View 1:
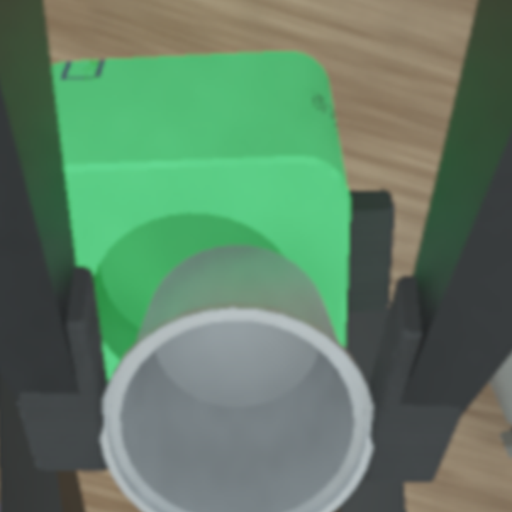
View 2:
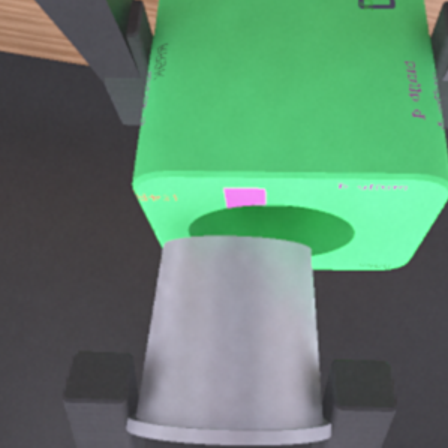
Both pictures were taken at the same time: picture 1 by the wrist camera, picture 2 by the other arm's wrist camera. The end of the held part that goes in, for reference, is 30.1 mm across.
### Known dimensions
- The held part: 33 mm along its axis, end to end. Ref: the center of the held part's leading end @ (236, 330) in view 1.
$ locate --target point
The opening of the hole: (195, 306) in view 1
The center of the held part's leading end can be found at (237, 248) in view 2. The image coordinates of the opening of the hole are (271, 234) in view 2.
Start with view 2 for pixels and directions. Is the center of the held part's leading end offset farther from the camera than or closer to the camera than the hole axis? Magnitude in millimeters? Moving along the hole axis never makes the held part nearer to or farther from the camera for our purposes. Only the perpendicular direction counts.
Closer, 2.2 mm
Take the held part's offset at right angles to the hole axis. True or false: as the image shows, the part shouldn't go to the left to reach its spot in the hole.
True
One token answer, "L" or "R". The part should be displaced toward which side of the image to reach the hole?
R
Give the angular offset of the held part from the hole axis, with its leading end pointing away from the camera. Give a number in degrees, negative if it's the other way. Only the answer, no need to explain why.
-9
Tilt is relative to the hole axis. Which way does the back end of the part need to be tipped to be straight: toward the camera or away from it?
The back end needs to be tipped toward the camera.
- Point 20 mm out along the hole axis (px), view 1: (190, 379)
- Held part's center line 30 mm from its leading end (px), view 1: (236, 423)
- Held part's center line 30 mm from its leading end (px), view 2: (230, 412)
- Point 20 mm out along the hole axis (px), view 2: (269, 335)
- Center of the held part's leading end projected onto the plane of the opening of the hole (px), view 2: (238, 230)
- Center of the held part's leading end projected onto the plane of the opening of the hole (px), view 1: (236, 317)
